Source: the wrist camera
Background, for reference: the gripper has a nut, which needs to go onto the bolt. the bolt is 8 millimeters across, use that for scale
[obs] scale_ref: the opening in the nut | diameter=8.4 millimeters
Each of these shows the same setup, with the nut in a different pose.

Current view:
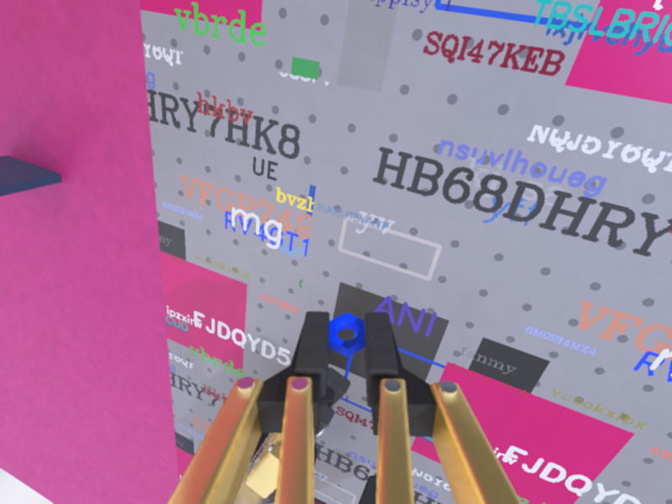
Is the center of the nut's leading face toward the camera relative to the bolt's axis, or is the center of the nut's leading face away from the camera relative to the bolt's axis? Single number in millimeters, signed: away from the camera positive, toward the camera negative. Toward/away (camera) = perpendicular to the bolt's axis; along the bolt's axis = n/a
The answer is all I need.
-2.4

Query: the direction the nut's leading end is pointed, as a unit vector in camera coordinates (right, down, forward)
[0.03, 0.66, 0.75]

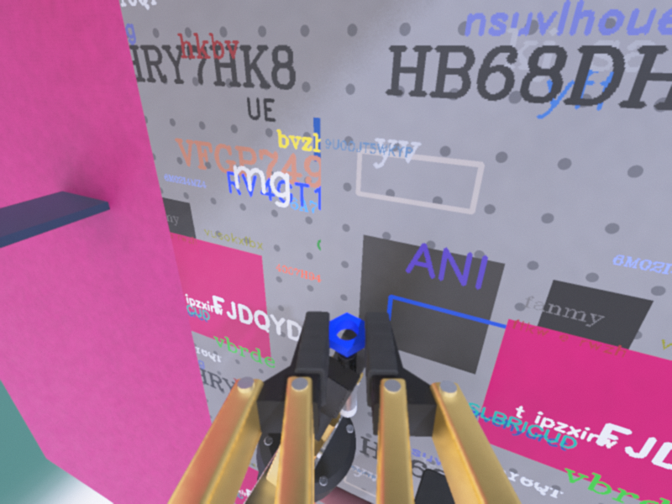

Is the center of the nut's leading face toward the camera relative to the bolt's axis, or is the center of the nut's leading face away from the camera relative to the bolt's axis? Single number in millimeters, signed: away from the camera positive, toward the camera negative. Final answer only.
0.1

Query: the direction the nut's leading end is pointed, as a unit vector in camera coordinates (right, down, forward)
[0.03, 0.66, 0.75]

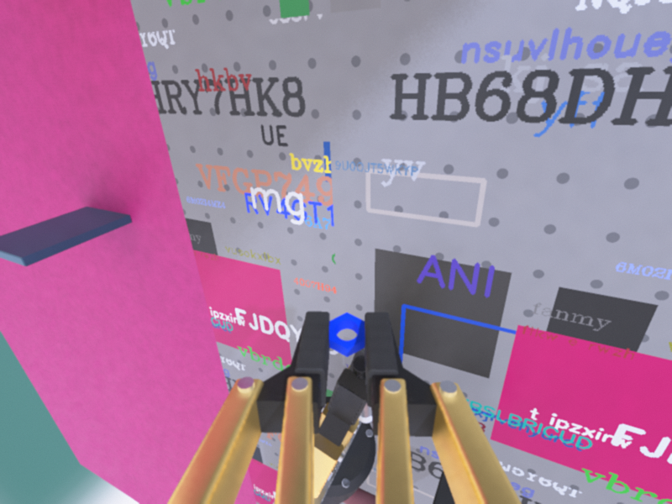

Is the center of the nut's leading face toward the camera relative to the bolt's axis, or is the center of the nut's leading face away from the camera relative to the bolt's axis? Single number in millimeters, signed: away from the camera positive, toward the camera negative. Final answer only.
-1.3

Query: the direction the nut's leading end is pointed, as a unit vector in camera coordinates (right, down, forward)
[0.03, 0.66, 0.75]

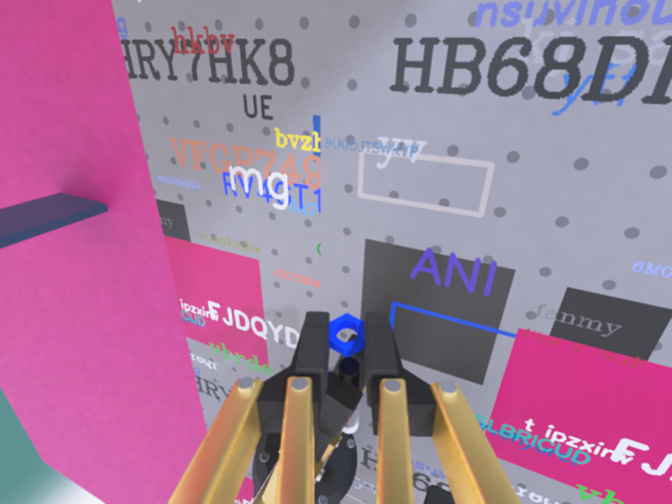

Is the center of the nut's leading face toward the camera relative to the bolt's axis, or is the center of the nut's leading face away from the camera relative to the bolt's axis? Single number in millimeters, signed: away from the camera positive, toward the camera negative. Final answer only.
9.7

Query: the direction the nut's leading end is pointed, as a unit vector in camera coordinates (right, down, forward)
[0.03, 0.60, 0.80]

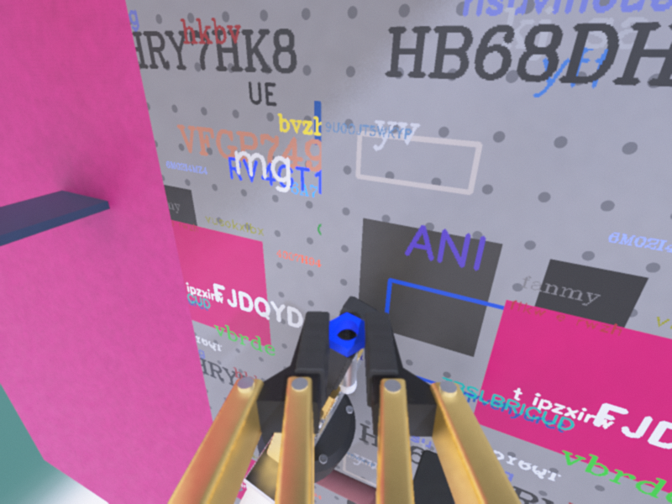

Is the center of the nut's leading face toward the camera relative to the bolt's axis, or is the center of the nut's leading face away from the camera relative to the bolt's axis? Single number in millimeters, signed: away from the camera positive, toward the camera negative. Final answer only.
-10.6

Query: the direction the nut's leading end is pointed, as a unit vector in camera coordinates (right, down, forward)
[0.03, 0.66, 0.75]
